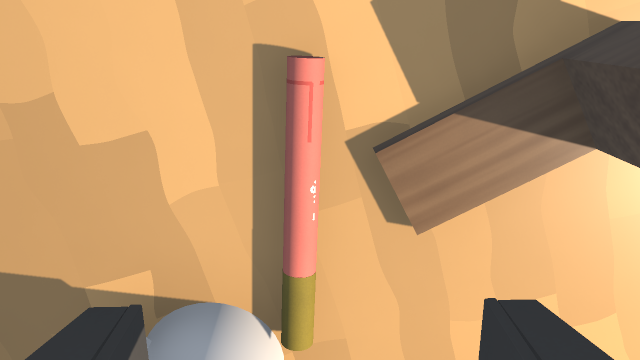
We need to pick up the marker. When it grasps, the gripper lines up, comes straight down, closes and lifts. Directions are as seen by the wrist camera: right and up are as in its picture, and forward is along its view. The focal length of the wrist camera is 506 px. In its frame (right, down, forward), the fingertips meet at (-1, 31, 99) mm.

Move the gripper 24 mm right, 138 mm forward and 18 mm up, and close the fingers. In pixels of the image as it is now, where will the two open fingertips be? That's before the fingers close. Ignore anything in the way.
(299, 209) and (437, 207)

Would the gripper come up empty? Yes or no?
Yes

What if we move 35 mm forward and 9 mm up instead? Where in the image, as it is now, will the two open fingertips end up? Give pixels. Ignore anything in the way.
(192, 266) and (438, 262)

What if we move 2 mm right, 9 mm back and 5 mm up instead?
(139, 332) and (506, 325)
